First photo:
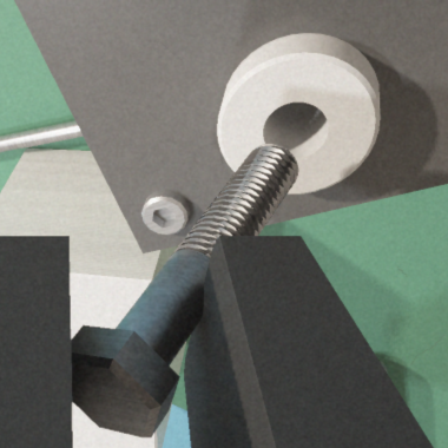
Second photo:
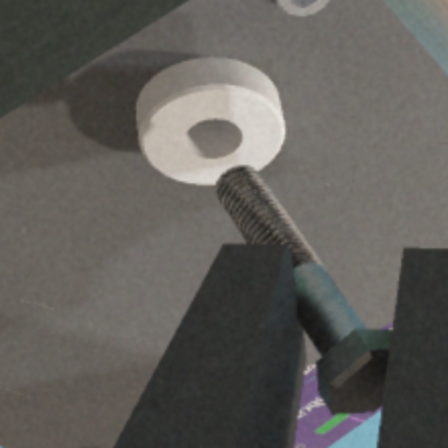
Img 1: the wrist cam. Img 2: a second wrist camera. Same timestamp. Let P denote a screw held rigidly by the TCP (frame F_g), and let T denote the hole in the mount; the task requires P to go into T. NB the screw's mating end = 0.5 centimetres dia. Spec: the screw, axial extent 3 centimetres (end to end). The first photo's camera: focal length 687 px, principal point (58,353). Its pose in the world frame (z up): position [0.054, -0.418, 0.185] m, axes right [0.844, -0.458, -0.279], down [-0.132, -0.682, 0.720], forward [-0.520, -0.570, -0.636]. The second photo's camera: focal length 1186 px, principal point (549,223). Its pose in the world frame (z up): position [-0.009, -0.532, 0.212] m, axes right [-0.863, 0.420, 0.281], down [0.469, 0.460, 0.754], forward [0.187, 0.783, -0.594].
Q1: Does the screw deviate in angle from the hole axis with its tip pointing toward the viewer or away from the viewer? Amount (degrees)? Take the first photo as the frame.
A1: Toward, 2 degrees

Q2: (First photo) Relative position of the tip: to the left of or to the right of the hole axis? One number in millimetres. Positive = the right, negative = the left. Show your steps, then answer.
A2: Tip at (273,166), hole at (295,131)
Gap along the axis ≈ 6.7 mm
Pushed straight in, it lands at (278,129)
Its miss has a component of 16.5 px to the left
Scale that way ≈ 10.7 px/mm
Offset = 16.5 / 10.7 = 1.5 mm
=> -1.5

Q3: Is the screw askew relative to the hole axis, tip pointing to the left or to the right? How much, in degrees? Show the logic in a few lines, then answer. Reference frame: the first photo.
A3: Tip at (273,166)
30 mm back along its center line: (105,397)
If it were straight, that would be at (235,422)
The difference has a component of 134.8 px to the left
At about 15.05 px/mm, that's 134.8 / 15.05 = 9.0 mm
Its tail end leans asin(9.0 / 30) = 17° that way, so its tip points to the right
=> Right, 17 degrees
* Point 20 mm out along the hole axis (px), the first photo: (279,261)
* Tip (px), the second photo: (236,182)
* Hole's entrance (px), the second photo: (213,139)
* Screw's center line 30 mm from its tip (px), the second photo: (371,383)
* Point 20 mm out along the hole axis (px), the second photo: (237,286)
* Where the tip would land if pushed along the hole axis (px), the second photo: (228,136)
